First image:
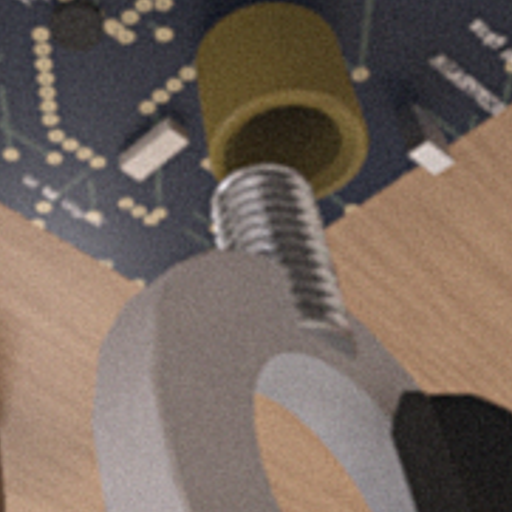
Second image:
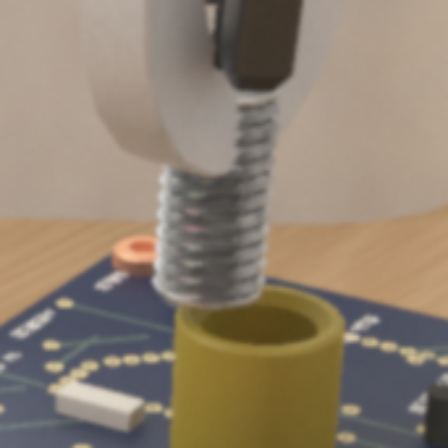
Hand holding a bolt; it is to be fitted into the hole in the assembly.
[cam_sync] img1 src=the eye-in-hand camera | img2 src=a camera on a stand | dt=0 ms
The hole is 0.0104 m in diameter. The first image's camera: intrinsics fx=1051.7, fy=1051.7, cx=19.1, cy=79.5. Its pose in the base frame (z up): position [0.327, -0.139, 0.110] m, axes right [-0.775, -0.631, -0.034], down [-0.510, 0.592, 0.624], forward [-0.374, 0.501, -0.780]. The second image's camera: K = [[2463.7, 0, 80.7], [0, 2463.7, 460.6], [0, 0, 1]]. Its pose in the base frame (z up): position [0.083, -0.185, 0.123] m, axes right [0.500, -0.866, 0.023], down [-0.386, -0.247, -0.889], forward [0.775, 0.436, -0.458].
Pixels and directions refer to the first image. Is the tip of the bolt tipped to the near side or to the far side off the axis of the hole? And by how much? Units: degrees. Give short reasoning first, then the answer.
If it were straight, the bolt would be seen about 46° from end-on
It's seen about 45° from end-on
Its back end leans 46 - 45 = 1° to the near side, so its tip points to the far side
Answer: far side, 1°
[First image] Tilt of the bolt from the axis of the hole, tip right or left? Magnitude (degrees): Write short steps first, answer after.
Tip at [261, 198]
30 mm back along its center line: [325, 477]
If it were straight, that would be at [319, 482]
The difference has a component of 7.1 px right
At about 13.64 px/mm, that's 7.1 / 13.64 = 0.5 mm
Its back end leans asin(0.5 / 30) = 1° that way, so its tip points left
Answer: left, 1°
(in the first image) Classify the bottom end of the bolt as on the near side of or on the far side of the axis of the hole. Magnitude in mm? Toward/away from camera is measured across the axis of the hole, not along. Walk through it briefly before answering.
The first image: tip at [261, 198], hole at [289, 153]
The second image: tip at [208, 289], hole at [260, 316]
Let g be the gap along the axis, d the offset away from the first image's camera, and s the offset to the right in the first image
s ≈ -3.5 mm
In the first image it looks 3.7 mm out along the axis: 0.69 g + 0.72 d + 0.02 s = 3.7
In the second image it looks 2.2 mm out along the axis: 0.92 g - 0.21 d - 0.34 s = 2.2
Solving: g = 1.9 mm, d = 3.4 mm
Answer: far side, 3.4 mm
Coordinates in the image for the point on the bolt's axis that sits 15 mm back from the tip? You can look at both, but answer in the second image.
[221, 130]
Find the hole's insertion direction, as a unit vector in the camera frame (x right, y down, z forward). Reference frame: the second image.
[-0.02, 0.89, 0.46]
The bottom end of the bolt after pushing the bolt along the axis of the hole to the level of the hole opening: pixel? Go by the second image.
[207, 308]
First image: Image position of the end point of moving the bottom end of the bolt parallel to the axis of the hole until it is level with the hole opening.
[258, 185]
